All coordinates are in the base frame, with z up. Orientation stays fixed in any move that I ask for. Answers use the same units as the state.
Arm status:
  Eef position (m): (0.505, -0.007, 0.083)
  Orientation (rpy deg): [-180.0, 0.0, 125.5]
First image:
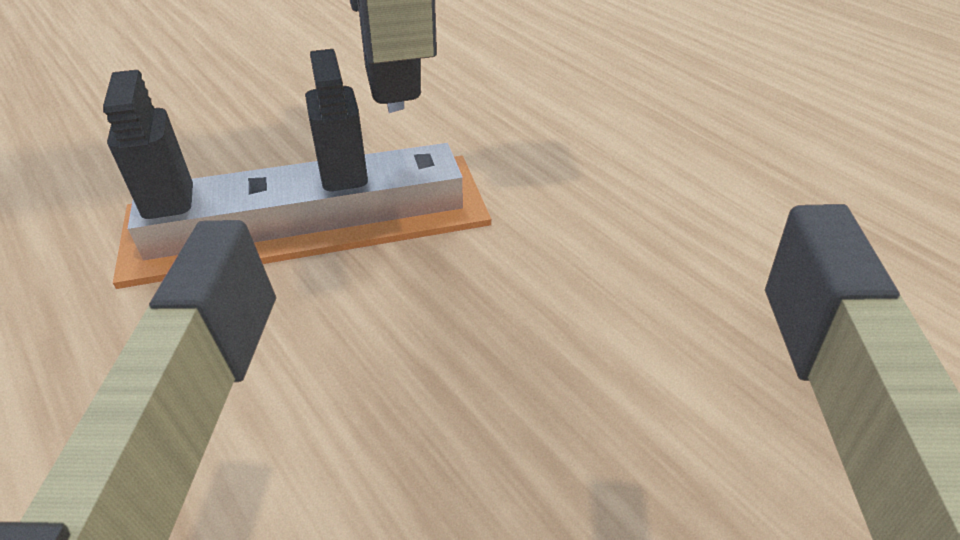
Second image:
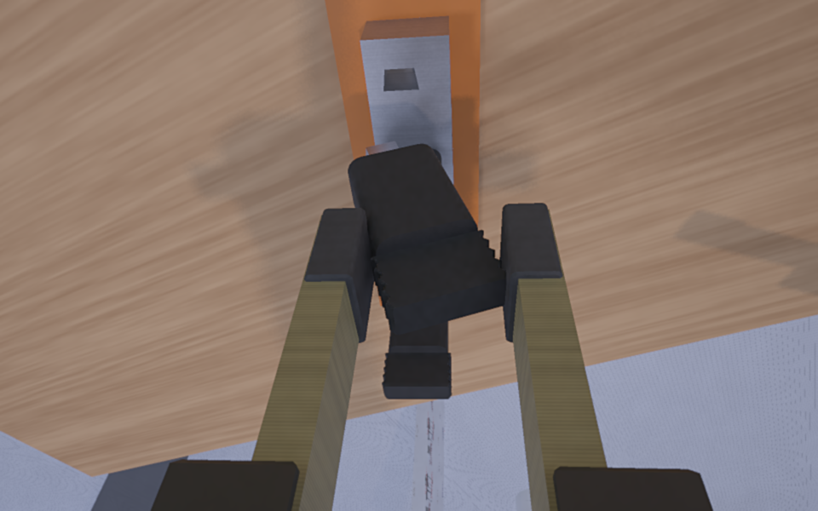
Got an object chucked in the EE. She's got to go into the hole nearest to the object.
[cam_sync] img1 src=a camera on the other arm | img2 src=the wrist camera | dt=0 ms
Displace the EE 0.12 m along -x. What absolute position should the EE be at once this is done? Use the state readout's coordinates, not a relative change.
(0.385, -0.007, 0.083)
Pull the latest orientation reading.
[-180.0, 0.0, 125.5]
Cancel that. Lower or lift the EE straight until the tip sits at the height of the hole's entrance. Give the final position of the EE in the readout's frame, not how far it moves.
(0.505, -0.007, 0.057)
